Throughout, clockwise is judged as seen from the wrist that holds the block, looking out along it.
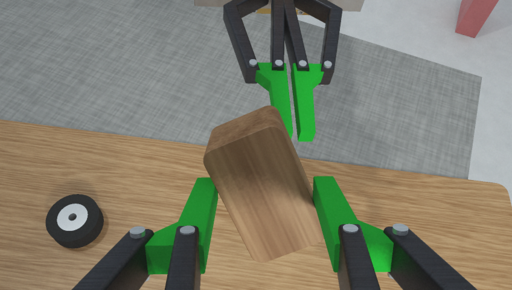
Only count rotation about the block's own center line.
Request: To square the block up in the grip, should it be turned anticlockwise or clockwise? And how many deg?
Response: 23° clockwise
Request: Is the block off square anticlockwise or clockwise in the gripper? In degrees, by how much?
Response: 23° anticlockwise
